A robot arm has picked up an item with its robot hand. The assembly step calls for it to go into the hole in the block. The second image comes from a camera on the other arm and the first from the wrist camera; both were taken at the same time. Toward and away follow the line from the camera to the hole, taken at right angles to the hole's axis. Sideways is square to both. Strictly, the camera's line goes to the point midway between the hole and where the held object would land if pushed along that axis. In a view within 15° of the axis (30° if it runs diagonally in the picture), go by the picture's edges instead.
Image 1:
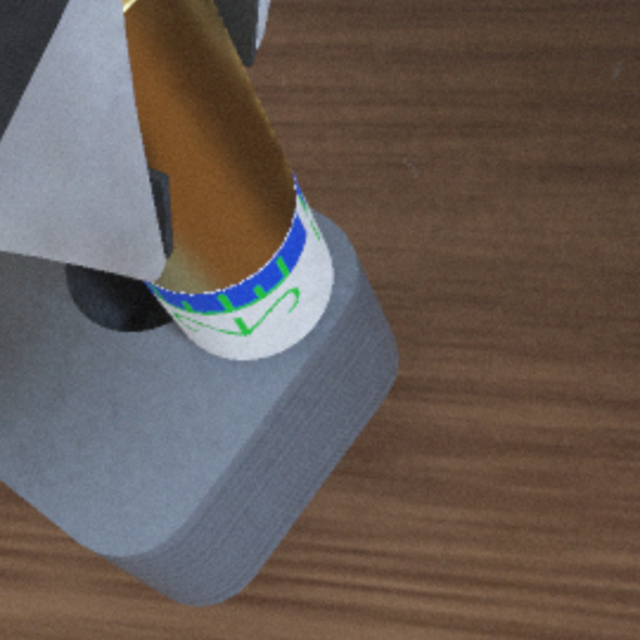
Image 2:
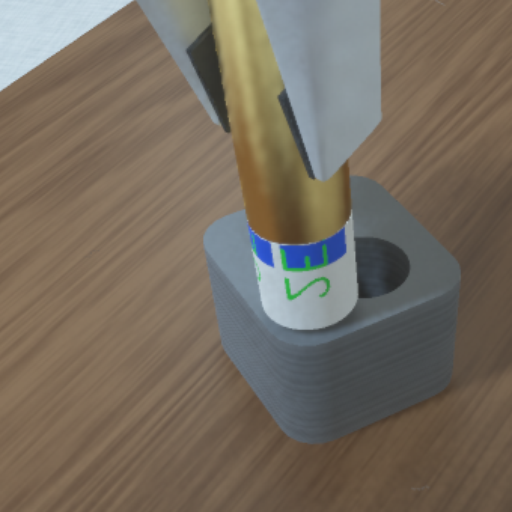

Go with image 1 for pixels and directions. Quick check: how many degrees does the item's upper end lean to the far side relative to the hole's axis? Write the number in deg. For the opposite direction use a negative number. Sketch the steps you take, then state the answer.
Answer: Lower end at (251, 282)
30 mm back along its center line: (183, 173)
If it were straight, that would be at (176, 167)
The difference has a component of 9.0 px to the near side
At about 7.79 px/mm, that's 9.0 / 7.79 = 1.2 mm
Its upper end leans asin(1.2 / 30) = 2° that way, so its lower end points to the far side
Answer: -2
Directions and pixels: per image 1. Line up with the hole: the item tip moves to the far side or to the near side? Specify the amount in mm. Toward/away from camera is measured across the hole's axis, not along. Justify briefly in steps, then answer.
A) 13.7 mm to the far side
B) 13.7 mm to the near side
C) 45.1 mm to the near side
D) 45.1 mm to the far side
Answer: Image 1: lower end at (251, 282), hole at (142, 256)
Image 2: lower end at (310, 297), hole at (362, 266)
Let g be the gap along the axis, d the offset away from image 1's camera, and s the offset to the right in image 1
s ≈ 9.4 mm
In image 1 it looks -11.1 mm out along the axis: 0.54 g + 0.84 d - 0.04 s = -11.1
In image 2 it looks -6.2 mm out along the axis: 0.79 g + 0.12 d - 0.61 s = -6.2
Solving: g = 1.5 mm, d = -13.7 mm
Answer: A
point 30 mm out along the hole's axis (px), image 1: (51, 142)
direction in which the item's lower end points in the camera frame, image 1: [0.20, 0.40, 0.89]
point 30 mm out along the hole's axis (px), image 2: (360, 143)
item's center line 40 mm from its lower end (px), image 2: (288, 125)
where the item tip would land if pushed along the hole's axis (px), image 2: (310, 303)
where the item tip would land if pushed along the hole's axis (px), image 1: (255, 287)
